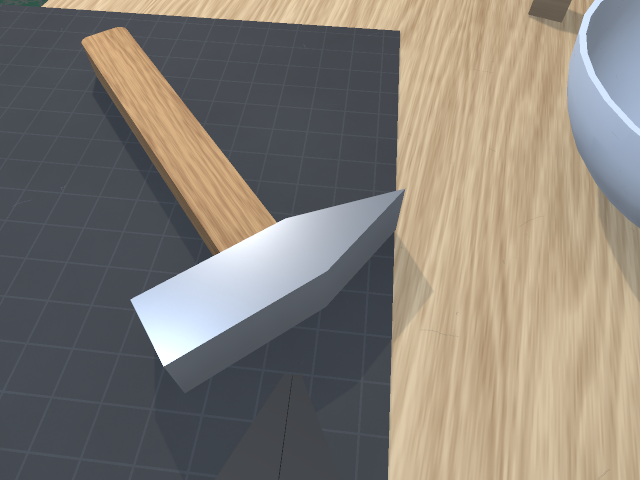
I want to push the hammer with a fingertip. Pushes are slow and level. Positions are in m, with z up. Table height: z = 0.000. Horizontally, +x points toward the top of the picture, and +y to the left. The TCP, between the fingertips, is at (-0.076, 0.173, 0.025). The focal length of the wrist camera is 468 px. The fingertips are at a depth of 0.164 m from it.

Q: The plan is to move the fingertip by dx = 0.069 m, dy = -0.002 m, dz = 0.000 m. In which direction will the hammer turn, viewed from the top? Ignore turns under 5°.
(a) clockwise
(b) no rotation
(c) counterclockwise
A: c

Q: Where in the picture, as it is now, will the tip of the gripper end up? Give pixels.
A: (303, 232)

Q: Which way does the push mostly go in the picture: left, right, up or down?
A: up

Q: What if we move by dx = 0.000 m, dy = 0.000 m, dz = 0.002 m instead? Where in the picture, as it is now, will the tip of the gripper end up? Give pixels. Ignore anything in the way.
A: (292, 391)
